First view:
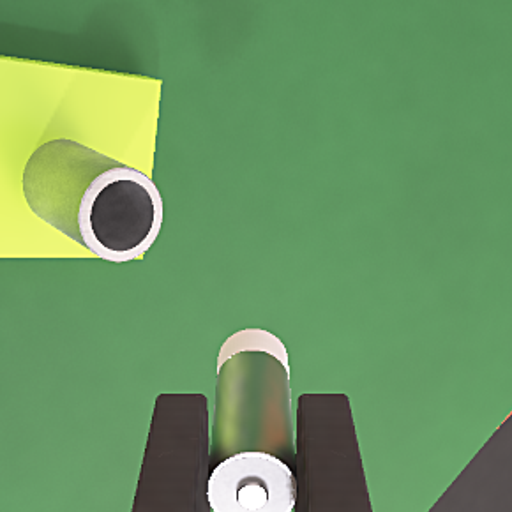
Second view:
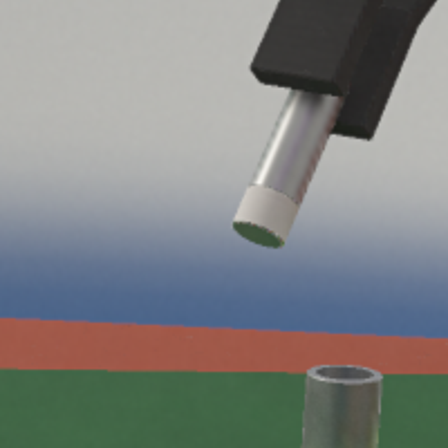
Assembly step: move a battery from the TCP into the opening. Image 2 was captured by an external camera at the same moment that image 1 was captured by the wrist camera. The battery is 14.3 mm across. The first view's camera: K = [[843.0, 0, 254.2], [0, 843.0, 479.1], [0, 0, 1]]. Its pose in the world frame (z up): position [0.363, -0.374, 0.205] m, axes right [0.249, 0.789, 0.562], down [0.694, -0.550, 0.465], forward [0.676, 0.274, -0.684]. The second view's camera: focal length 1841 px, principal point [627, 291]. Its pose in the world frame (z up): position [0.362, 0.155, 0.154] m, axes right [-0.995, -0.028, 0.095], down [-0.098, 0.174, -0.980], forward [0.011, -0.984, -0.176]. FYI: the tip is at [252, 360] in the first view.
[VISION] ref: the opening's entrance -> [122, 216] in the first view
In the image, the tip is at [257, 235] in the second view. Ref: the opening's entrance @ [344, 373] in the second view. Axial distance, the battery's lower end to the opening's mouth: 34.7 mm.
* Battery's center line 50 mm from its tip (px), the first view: [252, 492]
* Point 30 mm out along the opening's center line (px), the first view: [195, 256]
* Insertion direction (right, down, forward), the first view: [-0.56, -0.46, 0.68]
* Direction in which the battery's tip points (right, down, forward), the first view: [0.00, -0.53, 0.85]
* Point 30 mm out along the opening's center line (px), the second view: [352, 261]
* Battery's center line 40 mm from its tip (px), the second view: [313, 105]
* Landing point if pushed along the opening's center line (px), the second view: [249, 366]
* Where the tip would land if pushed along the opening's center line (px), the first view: [169, 306]

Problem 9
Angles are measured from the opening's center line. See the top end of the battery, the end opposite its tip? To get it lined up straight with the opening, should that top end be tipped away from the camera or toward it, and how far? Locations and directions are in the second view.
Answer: Toward the camera, 30 degrees.

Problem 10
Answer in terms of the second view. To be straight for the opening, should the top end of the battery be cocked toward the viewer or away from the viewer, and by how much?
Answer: Toward the viewer, 30°

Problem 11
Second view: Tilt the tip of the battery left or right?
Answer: Right

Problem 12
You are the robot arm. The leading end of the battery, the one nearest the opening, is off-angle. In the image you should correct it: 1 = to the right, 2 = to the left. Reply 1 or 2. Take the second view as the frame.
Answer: 1
